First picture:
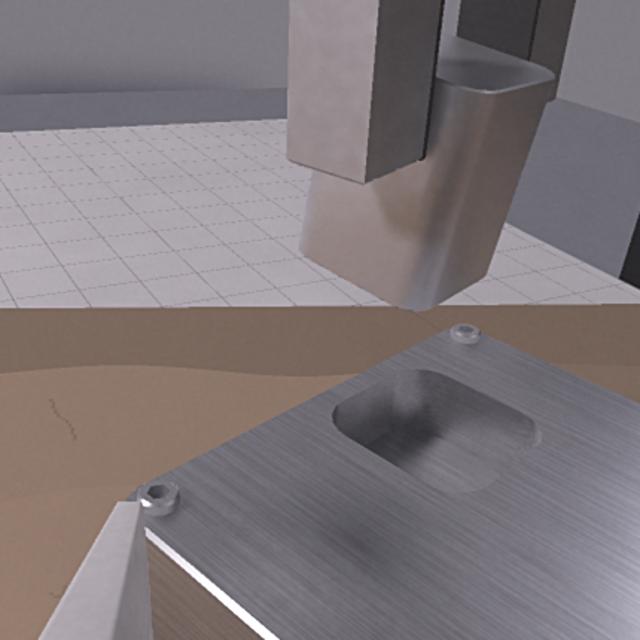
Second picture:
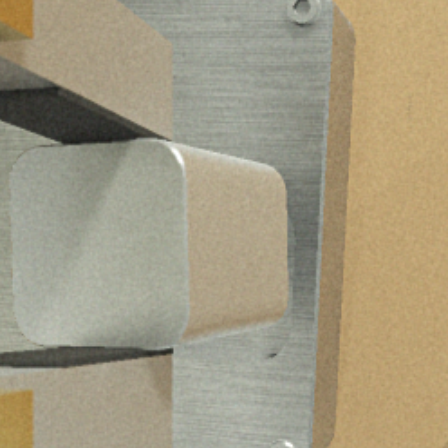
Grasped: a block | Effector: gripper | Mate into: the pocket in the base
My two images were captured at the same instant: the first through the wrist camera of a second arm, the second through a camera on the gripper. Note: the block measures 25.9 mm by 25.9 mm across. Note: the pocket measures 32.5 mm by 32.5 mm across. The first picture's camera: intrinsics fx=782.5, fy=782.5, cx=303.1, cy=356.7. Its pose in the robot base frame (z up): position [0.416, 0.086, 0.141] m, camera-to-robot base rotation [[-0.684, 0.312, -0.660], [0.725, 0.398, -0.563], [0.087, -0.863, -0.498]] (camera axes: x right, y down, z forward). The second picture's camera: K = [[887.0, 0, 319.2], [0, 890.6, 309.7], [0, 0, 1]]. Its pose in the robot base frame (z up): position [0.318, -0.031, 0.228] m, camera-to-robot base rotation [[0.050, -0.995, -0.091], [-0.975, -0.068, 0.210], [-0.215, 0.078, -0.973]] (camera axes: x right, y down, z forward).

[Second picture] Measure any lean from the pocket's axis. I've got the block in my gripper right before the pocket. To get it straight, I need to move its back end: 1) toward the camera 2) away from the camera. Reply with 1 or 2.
1
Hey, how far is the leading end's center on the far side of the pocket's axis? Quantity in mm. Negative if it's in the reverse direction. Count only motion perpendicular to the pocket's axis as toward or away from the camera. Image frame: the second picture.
-11
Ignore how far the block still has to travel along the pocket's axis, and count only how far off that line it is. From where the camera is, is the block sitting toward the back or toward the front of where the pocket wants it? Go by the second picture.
front
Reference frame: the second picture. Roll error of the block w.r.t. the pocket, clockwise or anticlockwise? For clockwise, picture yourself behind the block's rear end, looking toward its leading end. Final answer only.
Anticlockwise
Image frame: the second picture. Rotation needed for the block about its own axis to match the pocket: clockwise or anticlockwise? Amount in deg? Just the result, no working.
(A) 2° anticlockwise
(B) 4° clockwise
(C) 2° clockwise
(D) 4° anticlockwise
B
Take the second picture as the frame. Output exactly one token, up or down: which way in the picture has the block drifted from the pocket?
up
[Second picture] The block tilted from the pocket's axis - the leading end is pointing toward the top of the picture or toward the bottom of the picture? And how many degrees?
1° down
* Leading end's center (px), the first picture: [393, 260]
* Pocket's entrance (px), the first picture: [436, 423]
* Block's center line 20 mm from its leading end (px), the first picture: [424, 145]
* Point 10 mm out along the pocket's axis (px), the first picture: [446, 377]
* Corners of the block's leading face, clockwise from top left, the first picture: [285, 247], [376, 212], [496, 271], [415, 319]
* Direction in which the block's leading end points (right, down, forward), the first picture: [-0.17, 0.81, 0.57]
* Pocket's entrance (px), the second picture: [213, 278]
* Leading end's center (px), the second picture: [213, 247]
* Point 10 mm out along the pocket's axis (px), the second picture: [196, 280]
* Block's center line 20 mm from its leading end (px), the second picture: [149, 246]
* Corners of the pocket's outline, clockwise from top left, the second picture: [140, 192], [297, 199], [289, 366], [135, 353]
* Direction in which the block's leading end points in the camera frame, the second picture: [0.33, -0.06, 0.94]
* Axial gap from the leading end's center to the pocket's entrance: 31 mm
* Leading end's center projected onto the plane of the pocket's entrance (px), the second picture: [265, 245]
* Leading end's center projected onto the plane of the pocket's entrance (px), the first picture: [369, 412]
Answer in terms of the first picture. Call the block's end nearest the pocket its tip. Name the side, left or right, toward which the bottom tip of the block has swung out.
left
